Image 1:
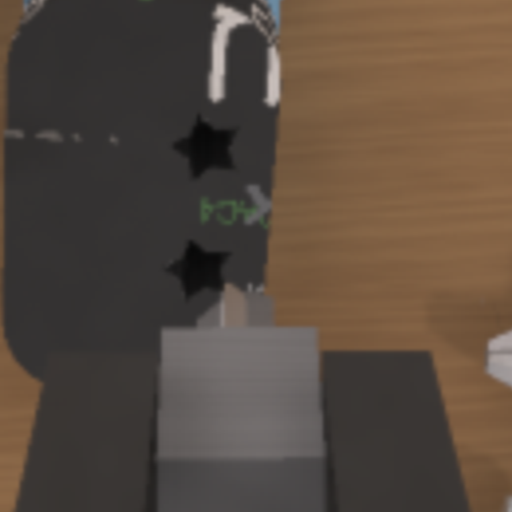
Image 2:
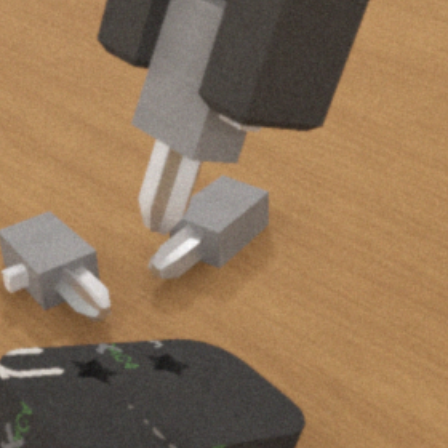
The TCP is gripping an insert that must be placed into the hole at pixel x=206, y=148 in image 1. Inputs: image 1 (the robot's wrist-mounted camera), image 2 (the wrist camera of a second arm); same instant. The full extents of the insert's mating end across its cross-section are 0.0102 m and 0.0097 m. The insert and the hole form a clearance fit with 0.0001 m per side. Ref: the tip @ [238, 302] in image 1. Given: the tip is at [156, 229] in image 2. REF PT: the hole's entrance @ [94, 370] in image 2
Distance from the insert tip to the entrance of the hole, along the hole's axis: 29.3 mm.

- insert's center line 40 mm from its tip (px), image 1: [240, 480]
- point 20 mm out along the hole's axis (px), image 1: [204, 204]
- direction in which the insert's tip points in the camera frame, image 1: [0.02, -0.34, 0.94]
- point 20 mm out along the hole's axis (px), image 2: [121, 283]
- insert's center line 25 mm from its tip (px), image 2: [194, 110]
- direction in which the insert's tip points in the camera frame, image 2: [-0.31, 0.85, 0.42]
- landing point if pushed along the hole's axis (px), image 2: [116, 354]
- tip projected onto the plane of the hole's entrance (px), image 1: [237, 208]
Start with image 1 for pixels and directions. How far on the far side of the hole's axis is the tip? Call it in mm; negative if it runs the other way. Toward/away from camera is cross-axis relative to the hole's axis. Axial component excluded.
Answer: 9.6
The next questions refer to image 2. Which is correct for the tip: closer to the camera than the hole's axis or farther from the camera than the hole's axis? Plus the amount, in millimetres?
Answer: farther, 10.0 mm
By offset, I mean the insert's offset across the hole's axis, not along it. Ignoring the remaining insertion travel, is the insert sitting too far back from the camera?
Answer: Yes.
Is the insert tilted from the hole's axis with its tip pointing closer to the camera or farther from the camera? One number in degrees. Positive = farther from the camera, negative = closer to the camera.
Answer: 0
